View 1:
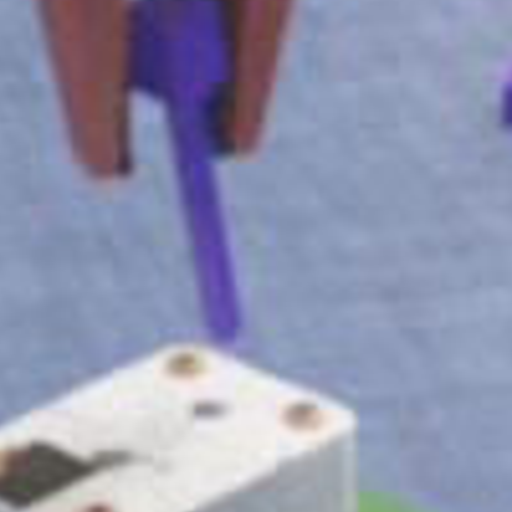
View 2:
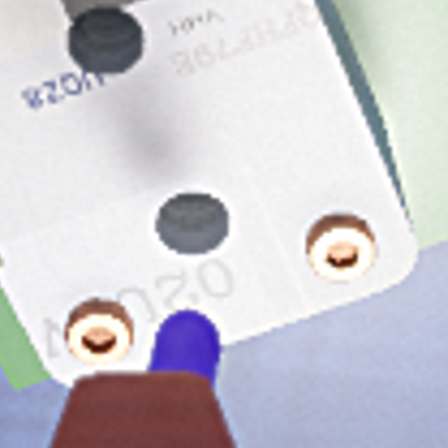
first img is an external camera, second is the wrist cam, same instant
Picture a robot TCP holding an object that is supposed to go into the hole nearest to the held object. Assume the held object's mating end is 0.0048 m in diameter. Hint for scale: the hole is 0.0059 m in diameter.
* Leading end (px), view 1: x=226, y=340
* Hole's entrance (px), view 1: x=209, y=410
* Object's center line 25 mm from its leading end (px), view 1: x=196, y=178
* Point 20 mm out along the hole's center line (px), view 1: x=208, y=265
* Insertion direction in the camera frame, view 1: [-0.01, 0.89, 0.46]
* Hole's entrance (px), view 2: x=193, y=223
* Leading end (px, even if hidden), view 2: x=191, y=328
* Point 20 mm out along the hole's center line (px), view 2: x=203, y=406
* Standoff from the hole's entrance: 0.0095 m
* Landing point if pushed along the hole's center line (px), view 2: x=187, y=247
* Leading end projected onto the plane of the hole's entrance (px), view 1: x=226, y=408

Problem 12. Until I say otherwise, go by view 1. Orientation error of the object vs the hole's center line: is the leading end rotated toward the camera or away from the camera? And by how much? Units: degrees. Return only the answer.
12 deg away

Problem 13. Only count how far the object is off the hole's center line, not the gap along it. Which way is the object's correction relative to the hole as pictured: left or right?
Left

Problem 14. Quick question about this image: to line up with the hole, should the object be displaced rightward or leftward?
It should be displaced leftward.

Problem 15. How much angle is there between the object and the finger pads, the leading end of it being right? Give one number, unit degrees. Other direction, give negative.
12

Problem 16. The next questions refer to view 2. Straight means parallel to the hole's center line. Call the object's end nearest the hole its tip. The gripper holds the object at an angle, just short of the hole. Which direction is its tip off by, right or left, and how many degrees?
Right, 7 degrees
